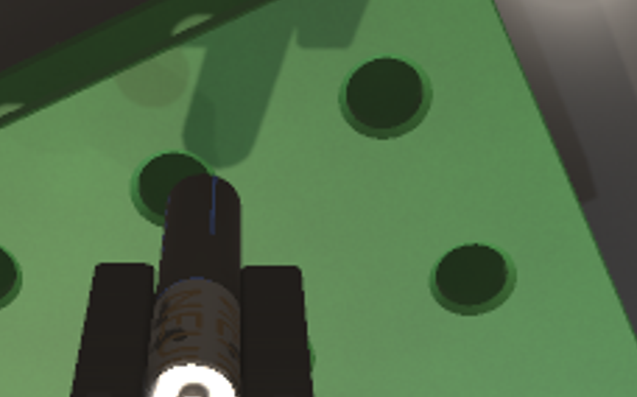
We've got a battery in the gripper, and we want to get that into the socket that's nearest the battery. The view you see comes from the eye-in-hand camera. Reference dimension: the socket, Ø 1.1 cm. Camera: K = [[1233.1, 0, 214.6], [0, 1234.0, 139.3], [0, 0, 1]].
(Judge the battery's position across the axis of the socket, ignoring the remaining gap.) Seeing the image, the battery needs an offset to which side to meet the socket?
The left
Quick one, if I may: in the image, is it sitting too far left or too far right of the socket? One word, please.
right
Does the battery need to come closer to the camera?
No.
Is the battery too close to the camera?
Yes.
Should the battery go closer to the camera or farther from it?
Farther
